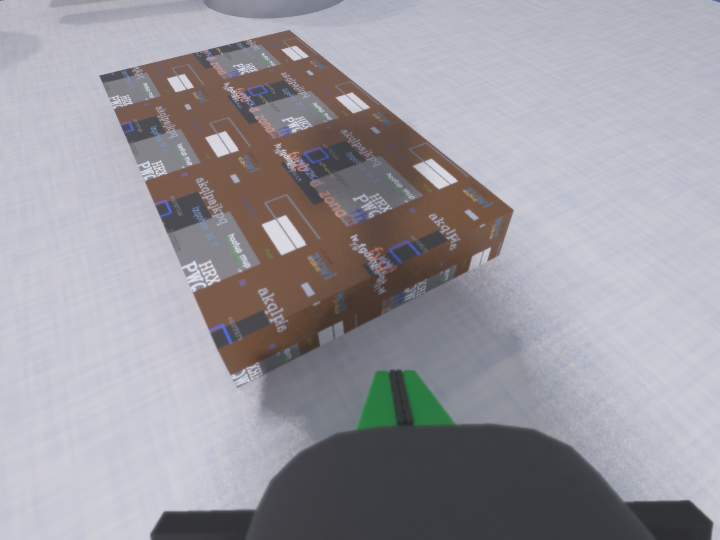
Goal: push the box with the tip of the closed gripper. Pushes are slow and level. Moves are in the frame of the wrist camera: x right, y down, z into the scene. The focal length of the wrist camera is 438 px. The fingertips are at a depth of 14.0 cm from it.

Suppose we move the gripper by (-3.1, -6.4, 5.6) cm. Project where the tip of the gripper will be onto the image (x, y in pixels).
(315, 211)

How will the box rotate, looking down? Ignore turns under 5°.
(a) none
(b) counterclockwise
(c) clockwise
a

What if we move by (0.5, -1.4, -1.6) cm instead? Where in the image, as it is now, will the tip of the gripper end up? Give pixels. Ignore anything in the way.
(418, 354)

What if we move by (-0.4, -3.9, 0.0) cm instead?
(383, 266)
